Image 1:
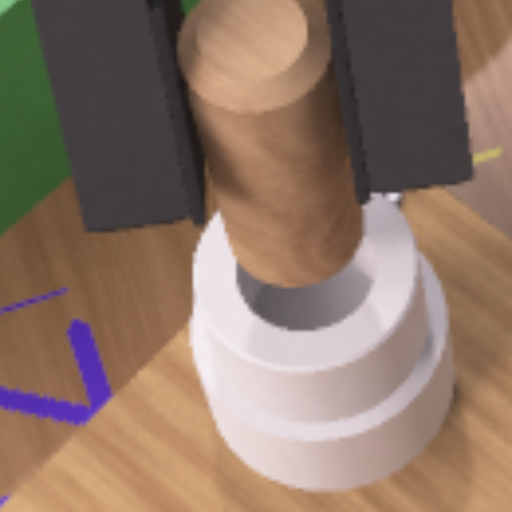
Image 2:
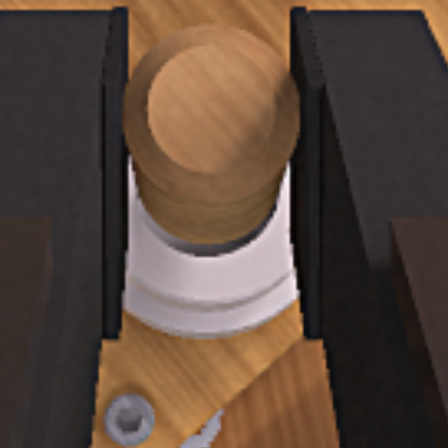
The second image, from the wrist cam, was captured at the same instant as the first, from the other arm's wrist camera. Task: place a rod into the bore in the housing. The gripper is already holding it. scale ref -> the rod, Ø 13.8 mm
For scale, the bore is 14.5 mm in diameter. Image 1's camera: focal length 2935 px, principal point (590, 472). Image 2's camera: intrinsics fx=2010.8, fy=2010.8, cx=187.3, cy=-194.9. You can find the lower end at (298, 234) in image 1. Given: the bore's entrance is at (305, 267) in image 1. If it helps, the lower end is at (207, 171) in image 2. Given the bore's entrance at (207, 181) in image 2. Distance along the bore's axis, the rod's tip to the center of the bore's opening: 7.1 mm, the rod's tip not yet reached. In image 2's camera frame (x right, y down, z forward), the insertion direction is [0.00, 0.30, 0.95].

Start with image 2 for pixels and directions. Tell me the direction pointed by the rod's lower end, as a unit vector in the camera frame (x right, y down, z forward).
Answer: [0.00, 0.30, 0.95]
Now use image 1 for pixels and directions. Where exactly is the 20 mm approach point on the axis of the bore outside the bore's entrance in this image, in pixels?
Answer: (283, 171)
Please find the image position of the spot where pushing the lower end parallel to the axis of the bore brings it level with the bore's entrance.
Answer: (305, 267)
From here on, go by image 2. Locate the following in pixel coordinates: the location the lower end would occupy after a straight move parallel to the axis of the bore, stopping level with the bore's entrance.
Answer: (207, 181)
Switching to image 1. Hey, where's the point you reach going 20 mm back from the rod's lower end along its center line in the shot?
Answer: (275, 133)
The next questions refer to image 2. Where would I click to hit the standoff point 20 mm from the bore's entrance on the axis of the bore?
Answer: (209, 153)
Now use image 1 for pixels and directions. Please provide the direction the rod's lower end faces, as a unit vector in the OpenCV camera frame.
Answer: [0.02, 0.40, 0.92]
